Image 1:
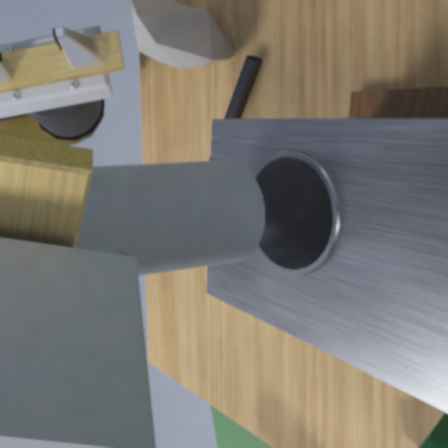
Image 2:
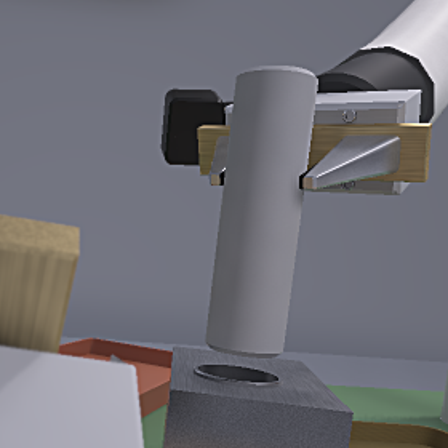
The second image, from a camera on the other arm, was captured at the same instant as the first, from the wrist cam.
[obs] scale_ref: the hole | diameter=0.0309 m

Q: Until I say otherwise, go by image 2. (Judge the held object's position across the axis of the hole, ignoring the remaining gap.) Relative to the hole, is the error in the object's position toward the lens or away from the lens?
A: Toward the lens

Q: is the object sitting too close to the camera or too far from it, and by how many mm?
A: too close to the camera, 9.4 mm

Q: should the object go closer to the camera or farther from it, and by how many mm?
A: farther from the camera, 9.4 mm

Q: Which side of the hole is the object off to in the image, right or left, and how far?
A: Right, 0.9 mm
